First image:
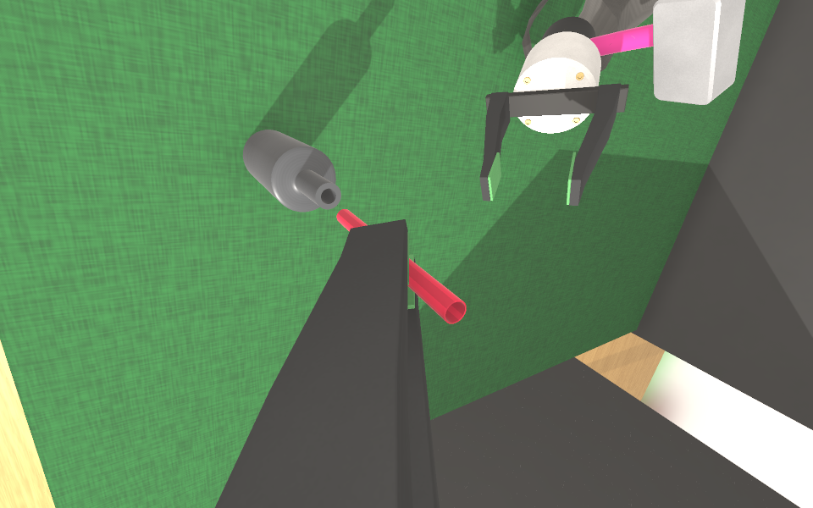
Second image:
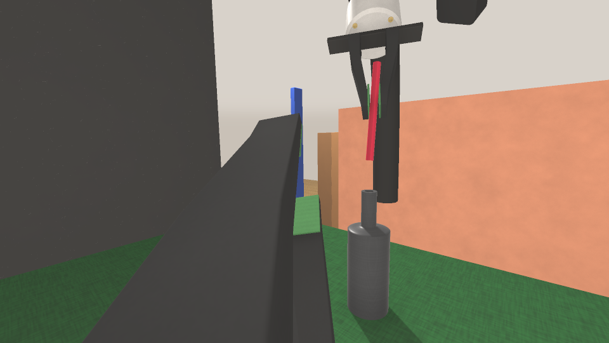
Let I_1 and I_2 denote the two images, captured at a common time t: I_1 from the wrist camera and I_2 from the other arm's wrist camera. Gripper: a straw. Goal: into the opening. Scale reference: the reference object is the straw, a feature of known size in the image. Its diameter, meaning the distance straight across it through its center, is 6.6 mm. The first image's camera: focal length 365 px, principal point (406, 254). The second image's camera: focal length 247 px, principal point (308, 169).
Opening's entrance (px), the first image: (328, 196)
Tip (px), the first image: (344, 216)
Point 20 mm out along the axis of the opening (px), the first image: (345, 208)
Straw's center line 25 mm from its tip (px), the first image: (366, 235)
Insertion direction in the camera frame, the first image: [-0.54, -0.38, 0.75]
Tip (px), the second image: (369, 160)
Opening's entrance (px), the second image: (369, 191)
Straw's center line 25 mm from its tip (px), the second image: (371, 131)
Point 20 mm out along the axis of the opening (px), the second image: (369, 168)
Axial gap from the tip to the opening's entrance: 26 mm
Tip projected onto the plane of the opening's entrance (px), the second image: (369, 190)
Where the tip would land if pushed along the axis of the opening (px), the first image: (321, 199)

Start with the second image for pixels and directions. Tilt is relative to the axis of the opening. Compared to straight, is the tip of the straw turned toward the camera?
Yes

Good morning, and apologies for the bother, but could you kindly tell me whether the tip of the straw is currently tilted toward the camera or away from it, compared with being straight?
Toward

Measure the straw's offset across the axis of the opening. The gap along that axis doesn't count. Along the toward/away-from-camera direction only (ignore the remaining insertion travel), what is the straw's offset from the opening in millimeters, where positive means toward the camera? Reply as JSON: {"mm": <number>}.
{"mm": -4}

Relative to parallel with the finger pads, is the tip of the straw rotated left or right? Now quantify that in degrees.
Left, 5.5 degrees

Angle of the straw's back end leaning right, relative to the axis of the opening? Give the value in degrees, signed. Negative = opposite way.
3.4

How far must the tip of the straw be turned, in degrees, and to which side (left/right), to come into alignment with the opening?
3.4 degrees, right

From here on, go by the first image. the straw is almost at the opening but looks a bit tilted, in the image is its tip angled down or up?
its tip is angled down.
